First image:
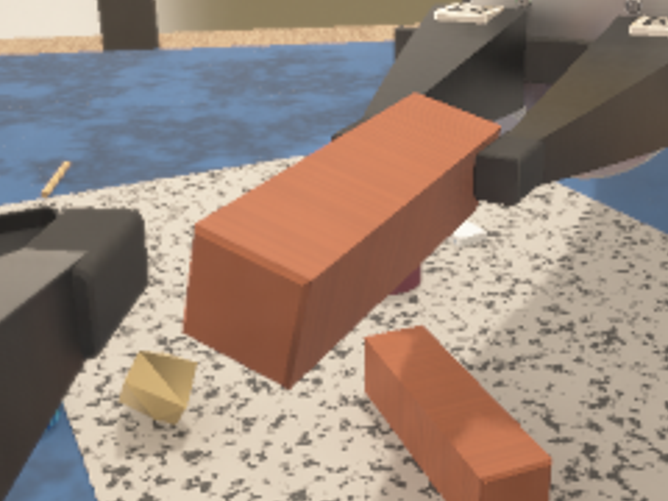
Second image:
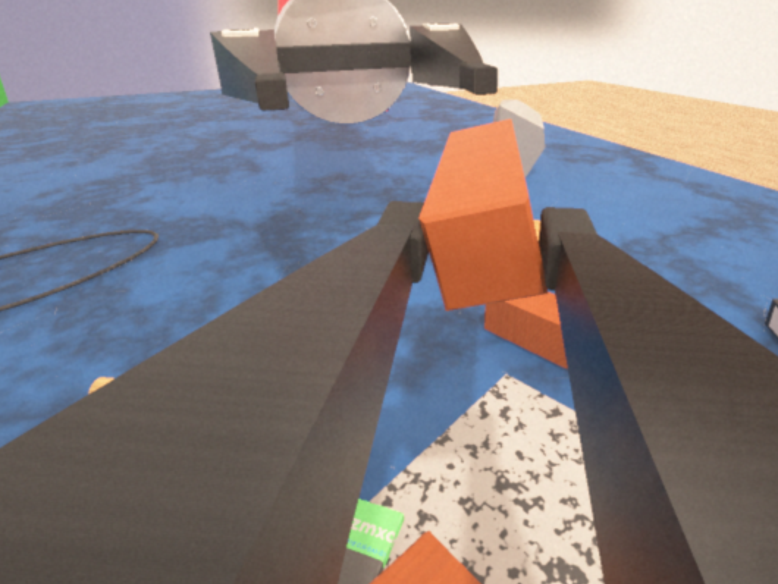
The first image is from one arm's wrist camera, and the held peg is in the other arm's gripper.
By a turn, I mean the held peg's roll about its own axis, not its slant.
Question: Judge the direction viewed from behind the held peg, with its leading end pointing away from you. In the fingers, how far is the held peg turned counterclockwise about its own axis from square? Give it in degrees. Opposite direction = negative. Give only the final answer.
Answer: 14.6
